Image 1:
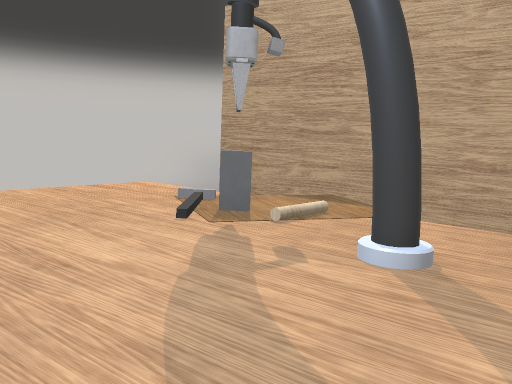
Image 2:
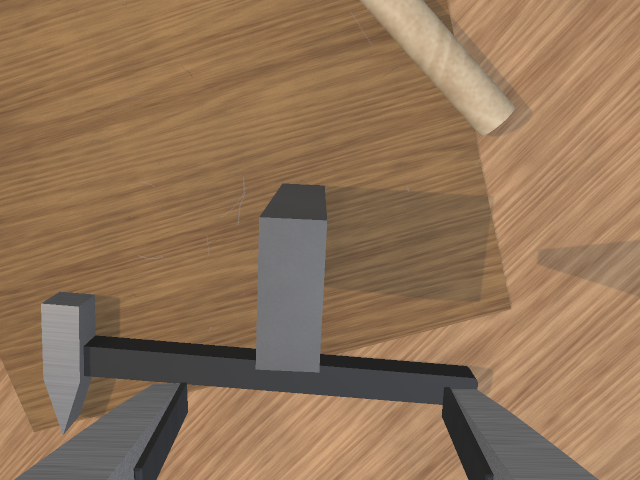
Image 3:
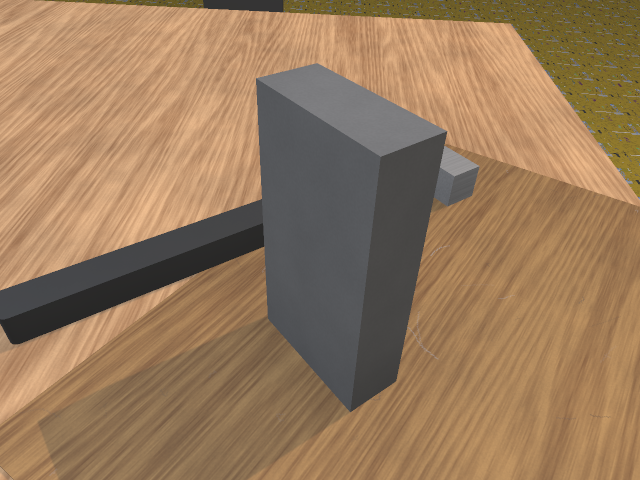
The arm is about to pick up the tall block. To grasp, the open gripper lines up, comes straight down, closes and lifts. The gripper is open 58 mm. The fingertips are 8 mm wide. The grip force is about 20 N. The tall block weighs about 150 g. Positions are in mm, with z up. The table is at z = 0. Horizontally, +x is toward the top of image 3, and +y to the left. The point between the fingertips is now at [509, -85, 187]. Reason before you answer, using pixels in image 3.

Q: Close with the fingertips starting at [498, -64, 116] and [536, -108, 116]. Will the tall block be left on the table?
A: Open fingertips: [242, 120] and [391, 70]
Their height above the table: 116 mm
Way in: clear.
Between the pads: nothing. They close 2 mm short of it.
Answer: Yes
